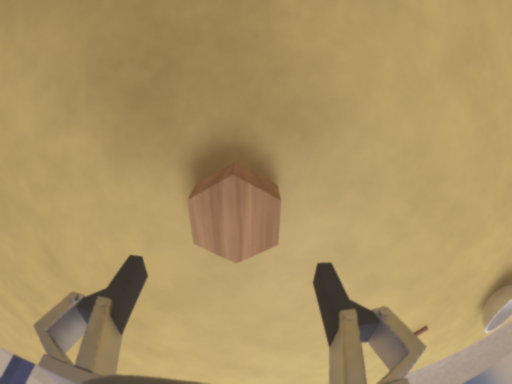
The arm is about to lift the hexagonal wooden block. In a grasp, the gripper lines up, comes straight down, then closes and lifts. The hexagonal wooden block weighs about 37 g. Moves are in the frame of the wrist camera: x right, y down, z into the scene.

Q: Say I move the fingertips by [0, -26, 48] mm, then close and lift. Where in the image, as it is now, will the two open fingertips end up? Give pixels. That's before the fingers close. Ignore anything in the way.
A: [173, 208] and [299, 212]

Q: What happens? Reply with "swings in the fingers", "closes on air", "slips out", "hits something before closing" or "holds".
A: holds

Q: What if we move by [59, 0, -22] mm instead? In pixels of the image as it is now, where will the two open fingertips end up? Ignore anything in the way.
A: [266, 289] and [440, 274]

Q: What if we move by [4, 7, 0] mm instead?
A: [153, 280] and [321, 286]
